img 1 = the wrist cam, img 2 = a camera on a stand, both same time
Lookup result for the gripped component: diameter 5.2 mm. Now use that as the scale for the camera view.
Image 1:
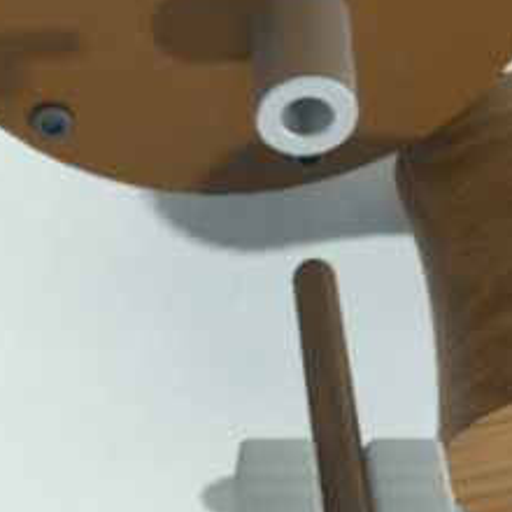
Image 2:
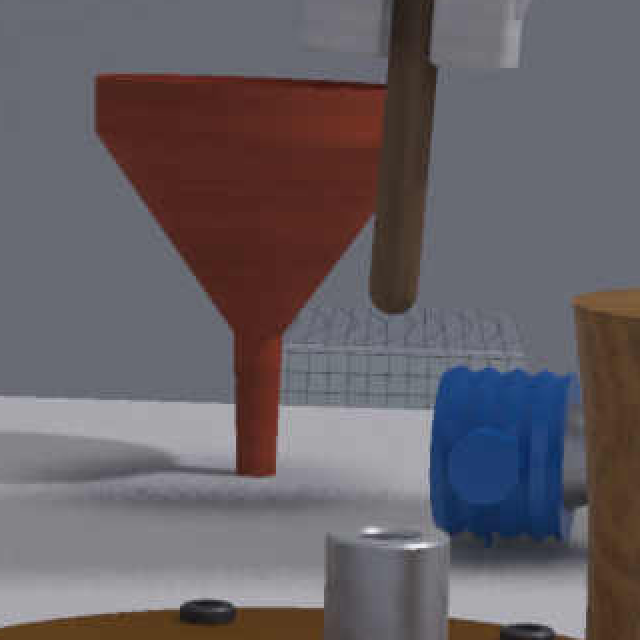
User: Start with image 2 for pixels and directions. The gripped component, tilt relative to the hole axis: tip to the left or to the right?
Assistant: Left
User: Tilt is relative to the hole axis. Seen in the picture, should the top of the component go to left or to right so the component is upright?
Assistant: left
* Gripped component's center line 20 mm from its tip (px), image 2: (407, 123)
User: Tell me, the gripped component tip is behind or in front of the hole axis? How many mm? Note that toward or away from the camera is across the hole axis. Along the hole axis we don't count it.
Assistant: 2.0 mm in front
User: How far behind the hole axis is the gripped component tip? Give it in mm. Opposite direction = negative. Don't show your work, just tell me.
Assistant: -2.0
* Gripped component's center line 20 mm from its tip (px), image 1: (330, 399)
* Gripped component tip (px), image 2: (391, 314)
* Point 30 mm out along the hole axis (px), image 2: (395, 254)
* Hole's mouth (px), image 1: (306, 118)
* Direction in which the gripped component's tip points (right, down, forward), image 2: [-0.10, 0.98, 0.19]
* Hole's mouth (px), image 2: (388, 534)
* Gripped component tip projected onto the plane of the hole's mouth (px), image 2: (385, 537)
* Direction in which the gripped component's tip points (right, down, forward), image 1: [0.00, -0.79, 0.61]
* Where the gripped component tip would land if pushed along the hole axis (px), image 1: (304, 130)
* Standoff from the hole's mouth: 23.9 mm
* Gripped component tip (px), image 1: (312, 263)
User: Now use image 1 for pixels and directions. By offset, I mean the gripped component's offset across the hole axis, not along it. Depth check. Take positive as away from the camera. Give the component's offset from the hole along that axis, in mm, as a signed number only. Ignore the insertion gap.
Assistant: +2.0
